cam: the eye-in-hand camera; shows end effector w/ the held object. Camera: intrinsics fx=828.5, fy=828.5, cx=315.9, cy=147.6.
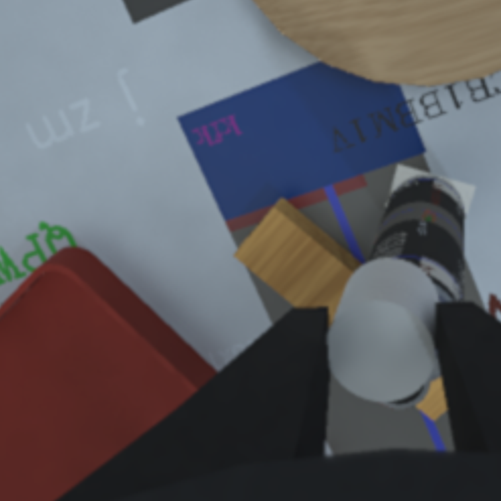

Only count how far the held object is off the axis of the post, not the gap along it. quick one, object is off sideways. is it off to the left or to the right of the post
to the left

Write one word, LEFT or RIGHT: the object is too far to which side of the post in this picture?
LEFT

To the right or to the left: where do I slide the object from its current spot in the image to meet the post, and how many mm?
To the right, 3.9 mm

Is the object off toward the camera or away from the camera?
toward the camera

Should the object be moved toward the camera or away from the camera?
away from the camera
